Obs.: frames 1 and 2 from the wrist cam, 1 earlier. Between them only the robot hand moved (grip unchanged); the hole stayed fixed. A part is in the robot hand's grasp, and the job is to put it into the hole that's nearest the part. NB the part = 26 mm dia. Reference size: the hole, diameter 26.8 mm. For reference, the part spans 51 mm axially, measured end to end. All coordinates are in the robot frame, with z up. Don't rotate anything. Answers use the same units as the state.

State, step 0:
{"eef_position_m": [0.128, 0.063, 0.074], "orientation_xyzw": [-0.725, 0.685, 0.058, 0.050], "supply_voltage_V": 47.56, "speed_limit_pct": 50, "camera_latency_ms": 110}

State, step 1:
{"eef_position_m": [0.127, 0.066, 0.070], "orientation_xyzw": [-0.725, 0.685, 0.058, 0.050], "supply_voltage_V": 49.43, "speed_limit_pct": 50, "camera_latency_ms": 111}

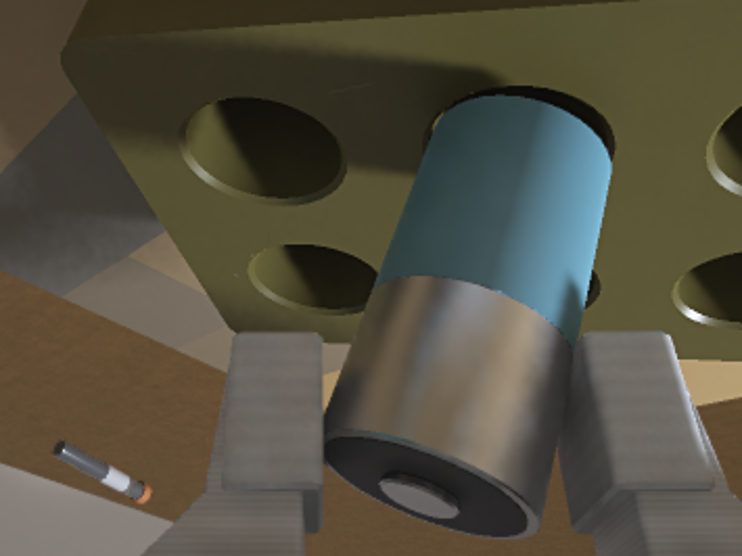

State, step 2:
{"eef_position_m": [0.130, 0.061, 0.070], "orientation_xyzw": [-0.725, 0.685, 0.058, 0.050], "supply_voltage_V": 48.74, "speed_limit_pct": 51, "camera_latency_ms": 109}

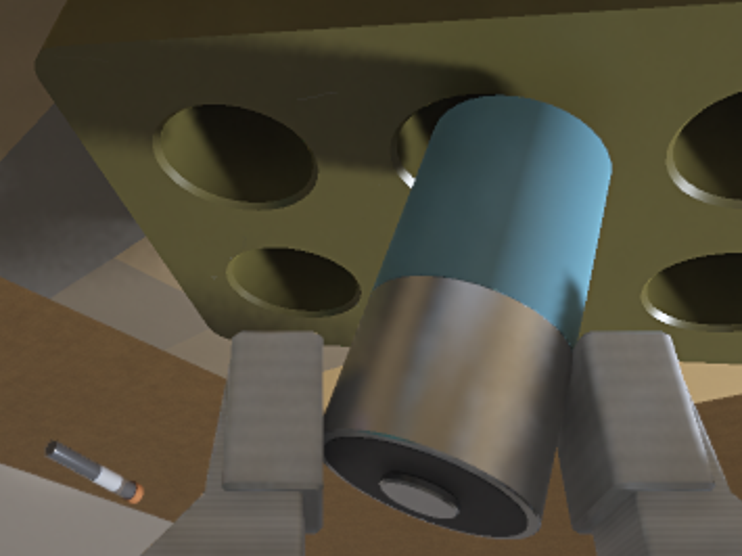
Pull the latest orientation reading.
[-0.725, 0.685, 0.058, 0.050]
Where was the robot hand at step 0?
[0.128, 0.063, 0.074]
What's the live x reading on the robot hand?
0.130
